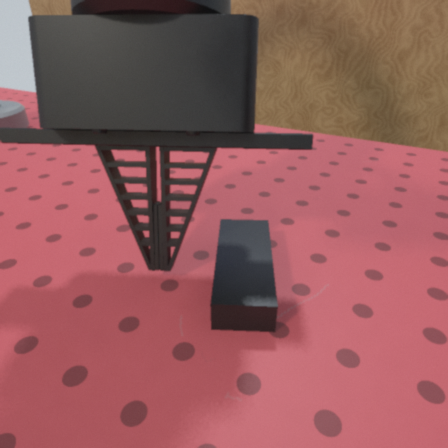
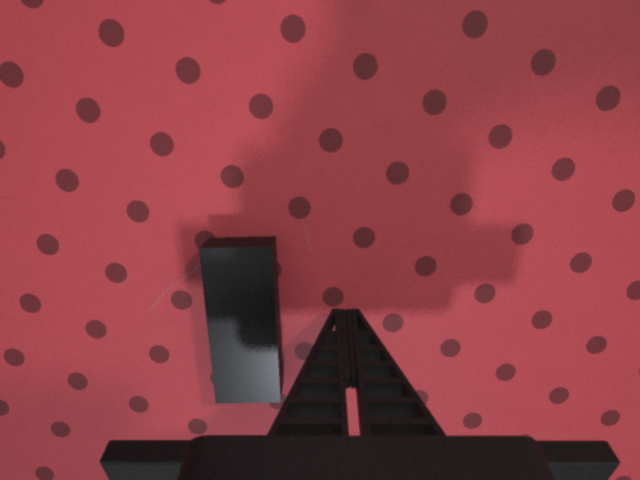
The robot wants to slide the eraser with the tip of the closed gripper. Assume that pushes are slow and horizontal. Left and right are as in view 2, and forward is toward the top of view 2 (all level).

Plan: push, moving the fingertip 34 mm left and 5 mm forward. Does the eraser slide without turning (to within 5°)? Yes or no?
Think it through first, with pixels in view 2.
The push goes from (345, 314) to (250, 301).
In view 2, it goes mostly left.
The center of mass is at (245, 321).
The push's line passes above the center of mass.
Pushing left, above the center of mass, turns it counterclockwise.
Answer: No
